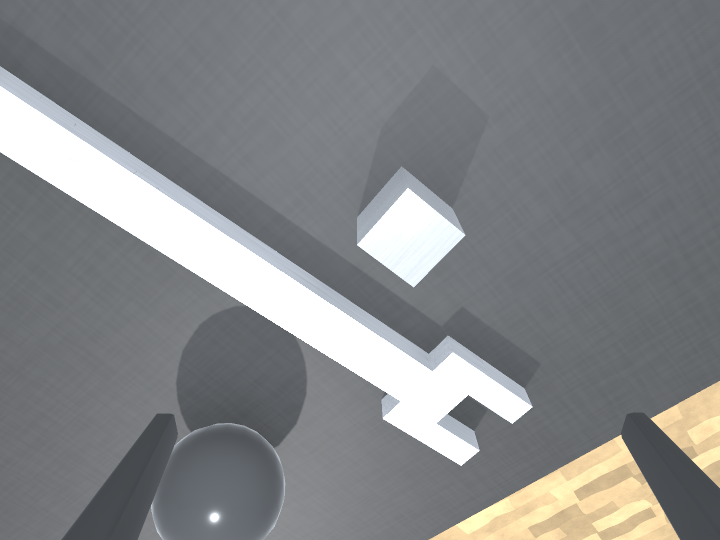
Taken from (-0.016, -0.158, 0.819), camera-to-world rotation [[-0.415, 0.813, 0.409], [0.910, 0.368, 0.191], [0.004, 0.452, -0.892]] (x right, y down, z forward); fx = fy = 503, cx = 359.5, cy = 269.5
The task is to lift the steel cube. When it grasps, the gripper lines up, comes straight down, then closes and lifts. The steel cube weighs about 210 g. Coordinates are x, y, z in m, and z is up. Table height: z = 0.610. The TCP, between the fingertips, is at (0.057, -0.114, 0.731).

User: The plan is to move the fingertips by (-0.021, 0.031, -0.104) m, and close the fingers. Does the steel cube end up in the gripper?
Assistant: Yes.

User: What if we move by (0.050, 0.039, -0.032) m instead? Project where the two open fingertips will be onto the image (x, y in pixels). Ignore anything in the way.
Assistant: (279, 492) and (581, 492)

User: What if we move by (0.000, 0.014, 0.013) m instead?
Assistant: (221, 489) and (706, 488)

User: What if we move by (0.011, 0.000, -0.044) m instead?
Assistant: (211, 347) and (536, 347)

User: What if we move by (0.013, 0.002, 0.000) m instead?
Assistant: (170, 465) and (596, 464)

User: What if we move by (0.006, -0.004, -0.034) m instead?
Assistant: (194, 352) and (545, 352)
